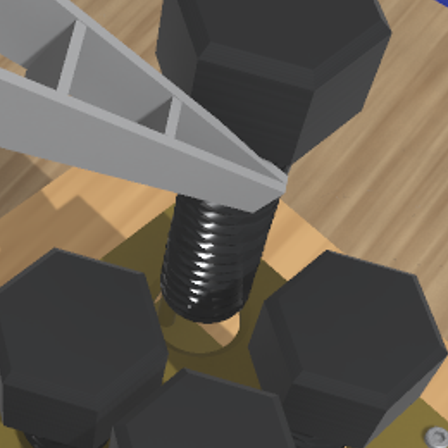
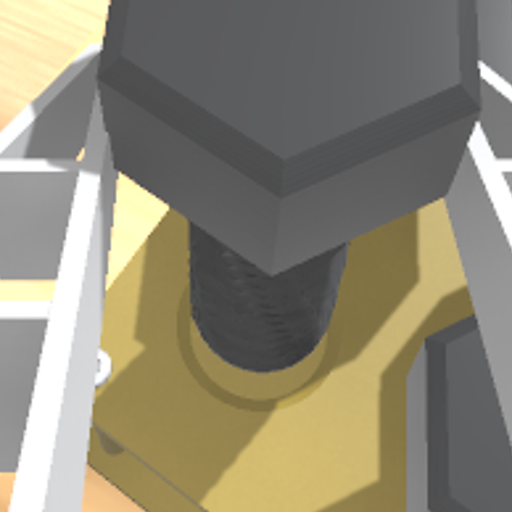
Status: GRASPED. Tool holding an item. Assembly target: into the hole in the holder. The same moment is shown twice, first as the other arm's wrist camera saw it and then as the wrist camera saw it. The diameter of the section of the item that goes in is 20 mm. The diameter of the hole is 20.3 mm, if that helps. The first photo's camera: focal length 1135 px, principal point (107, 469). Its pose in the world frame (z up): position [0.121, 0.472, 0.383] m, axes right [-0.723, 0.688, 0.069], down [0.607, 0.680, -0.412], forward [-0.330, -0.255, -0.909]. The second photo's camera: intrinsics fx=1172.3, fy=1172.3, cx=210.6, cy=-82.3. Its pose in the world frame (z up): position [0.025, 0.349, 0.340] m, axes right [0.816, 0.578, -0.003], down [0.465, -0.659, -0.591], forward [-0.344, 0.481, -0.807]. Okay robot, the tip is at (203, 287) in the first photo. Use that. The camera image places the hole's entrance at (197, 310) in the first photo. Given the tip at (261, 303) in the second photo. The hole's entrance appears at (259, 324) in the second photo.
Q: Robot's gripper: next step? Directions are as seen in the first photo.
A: It's lined up and straight, so push it straight in.
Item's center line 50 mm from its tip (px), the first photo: (245, 131)
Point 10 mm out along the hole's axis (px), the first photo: (204, 285)
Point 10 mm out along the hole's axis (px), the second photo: (261, 301)
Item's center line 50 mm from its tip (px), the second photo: (277, 148)
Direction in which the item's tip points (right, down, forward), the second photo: [0.00, 0.59, 0.81]
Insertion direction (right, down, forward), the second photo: [0.00, 0.59, 0.81]
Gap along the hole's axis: 9 mm
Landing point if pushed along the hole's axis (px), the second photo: (259, 324)
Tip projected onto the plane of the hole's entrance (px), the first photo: (197, 310)
